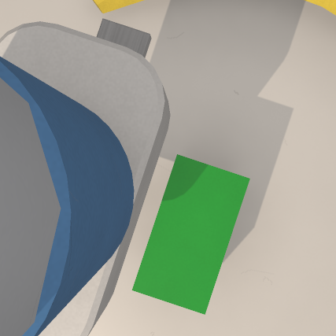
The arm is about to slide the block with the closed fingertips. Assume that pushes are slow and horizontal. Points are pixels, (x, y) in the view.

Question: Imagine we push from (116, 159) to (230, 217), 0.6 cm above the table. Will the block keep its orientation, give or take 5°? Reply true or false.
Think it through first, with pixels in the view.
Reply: In the view, it goes mostly right.
The center of mass is at (191, 227).
The push's line passes above the center of mass.
Pushing right, above the center of mass, turns it clockwise.
Answer: false
